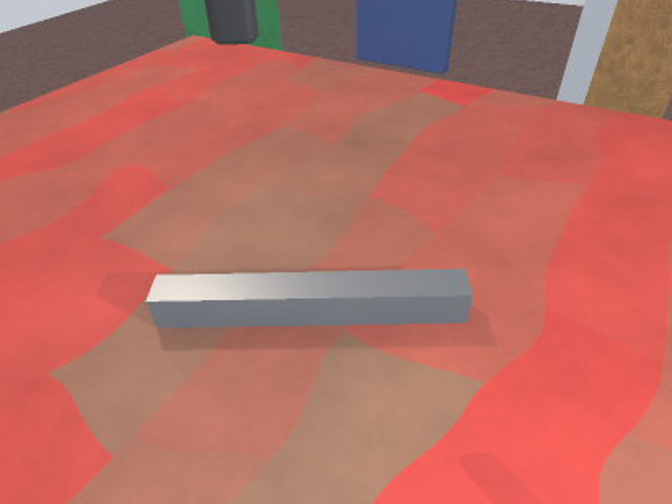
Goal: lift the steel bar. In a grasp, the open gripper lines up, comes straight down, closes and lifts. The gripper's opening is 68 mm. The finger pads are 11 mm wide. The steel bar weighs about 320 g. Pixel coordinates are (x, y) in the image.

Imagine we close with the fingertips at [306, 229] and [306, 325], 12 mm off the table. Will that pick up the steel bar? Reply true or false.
true
